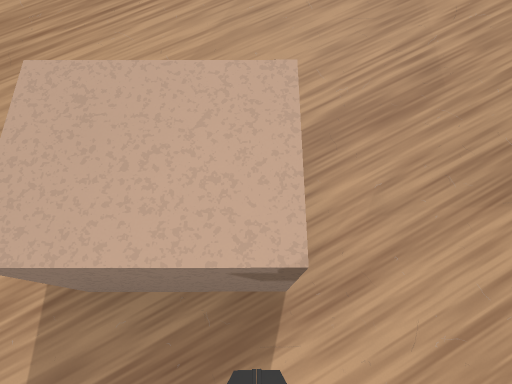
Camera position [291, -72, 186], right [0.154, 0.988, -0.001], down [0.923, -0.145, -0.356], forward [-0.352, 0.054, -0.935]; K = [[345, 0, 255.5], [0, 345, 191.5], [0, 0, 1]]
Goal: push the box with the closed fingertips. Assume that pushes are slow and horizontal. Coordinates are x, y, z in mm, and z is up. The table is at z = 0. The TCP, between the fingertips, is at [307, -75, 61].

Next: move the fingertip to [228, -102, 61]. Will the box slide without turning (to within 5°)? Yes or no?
Yes

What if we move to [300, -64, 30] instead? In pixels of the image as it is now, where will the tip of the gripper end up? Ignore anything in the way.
[278, 342]

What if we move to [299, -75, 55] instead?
[253, 348]

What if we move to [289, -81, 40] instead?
[233, 320]

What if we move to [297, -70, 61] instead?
[265, 340]
